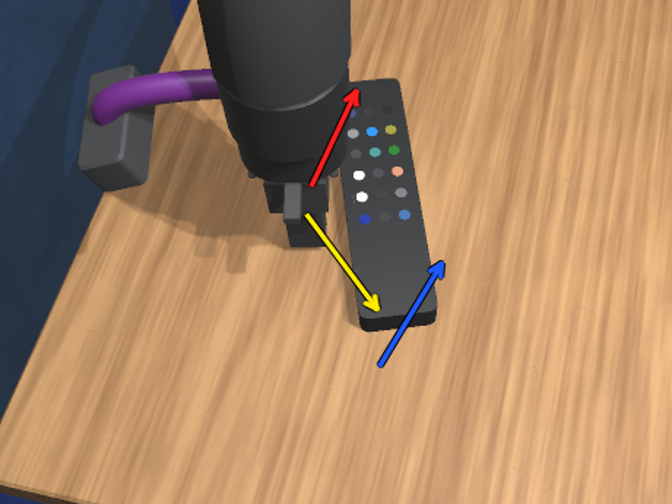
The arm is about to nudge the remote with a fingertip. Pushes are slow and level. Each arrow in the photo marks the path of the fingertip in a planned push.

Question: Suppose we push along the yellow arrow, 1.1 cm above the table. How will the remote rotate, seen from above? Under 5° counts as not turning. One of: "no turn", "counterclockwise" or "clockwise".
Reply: counterclockwise
